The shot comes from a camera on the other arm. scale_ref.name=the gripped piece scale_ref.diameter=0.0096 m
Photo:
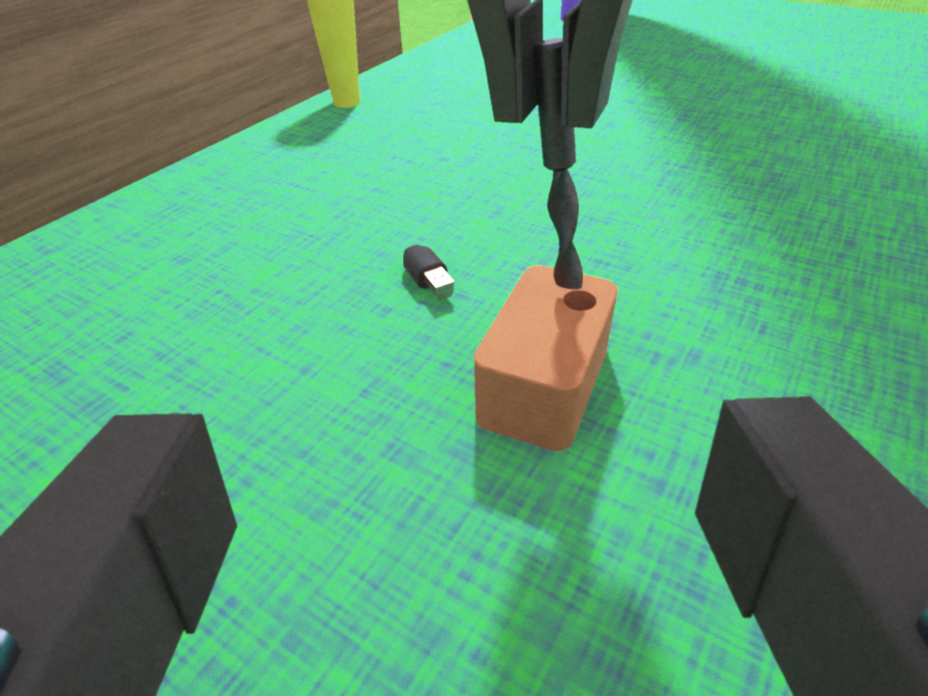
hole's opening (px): (579, 300)
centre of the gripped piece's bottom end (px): (568, 285)
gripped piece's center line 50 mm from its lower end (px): (557, 132)
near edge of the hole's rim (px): (578, 310)
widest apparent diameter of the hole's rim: 34 px
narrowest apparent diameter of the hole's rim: 20 px
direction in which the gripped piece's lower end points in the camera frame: [0.17, 0.80, 0.58]
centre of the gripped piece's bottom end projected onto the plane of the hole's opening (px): (567, 296)
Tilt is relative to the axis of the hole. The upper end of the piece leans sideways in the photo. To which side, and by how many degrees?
Left, 9°
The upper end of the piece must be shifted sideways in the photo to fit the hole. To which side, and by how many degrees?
Right, 9°
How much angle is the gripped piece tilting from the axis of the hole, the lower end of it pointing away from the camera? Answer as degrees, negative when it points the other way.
-5
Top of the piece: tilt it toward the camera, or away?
Toward
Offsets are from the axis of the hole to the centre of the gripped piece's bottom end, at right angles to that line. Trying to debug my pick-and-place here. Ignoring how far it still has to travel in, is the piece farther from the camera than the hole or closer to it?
Farther
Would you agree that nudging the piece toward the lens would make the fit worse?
No
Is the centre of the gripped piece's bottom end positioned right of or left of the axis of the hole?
left
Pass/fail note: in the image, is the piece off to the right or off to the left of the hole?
Off to the left
